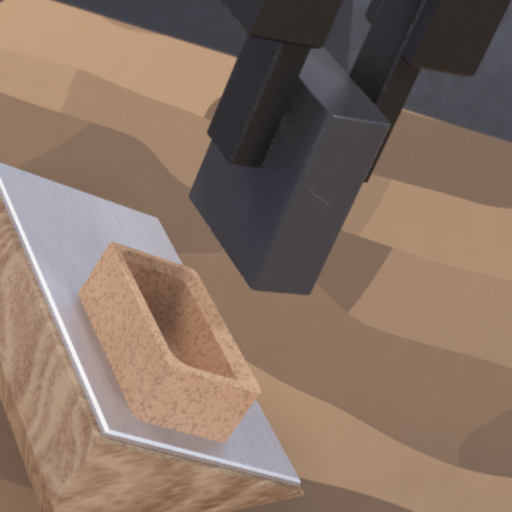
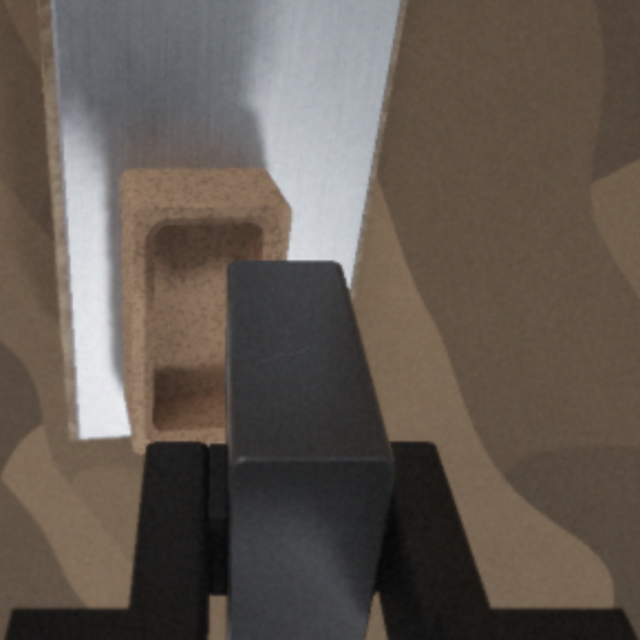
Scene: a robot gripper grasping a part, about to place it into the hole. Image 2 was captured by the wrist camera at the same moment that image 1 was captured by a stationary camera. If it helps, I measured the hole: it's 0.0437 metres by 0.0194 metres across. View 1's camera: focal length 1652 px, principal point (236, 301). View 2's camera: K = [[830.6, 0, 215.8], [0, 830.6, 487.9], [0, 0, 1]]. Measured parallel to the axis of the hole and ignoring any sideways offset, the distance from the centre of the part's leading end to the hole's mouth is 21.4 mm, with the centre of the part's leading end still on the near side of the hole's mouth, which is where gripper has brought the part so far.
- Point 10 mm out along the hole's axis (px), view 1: (205, 283)
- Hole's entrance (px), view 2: (206, 341)
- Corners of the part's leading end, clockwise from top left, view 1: (185, 194), (244, 201), (312, 296), (250, 291)

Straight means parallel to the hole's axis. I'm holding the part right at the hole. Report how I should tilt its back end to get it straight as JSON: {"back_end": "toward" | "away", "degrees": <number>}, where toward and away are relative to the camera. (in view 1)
{"back_end": "away", "degrees": 6}

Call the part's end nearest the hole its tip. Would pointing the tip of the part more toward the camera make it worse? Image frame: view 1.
No

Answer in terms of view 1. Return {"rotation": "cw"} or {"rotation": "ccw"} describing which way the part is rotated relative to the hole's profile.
{"rotation": "ccw"}

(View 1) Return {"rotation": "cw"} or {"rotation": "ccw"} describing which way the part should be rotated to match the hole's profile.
{"rotation": "cw"}
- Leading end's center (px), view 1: (247, 244)
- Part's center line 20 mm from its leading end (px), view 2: (286, 452)

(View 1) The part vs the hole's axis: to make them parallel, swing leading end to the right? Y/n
No

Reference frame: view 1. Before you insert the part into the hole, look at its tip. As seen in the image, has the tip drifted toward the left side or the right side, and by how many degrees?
The right side, 9 degrees
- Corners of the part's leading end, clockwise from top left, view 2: (226, 259), (344, 259), (321, 477), (224, 477)
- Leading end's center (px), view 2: (278, 379)
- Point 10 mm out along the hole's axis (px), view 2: (216, 370)

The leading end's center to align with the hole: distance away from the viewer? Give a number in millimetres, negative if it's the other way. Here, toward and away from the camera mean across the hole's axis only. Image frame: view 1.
-8.7
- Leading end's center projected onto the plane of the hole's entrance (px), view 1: (203, 310)
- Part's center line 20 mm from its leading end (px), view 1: (277, 176)
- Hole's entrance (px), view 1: (184, 314)
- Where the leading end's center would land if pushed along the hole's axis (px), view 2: (249, 315)
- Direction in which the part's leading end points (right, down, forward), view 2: [0.00, -0.64, 0.77]

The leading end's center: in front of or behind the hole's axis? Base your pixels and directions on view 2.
In front

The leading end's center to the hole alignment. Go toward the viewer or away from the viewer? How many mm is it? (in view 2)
Away, 1.5 mm
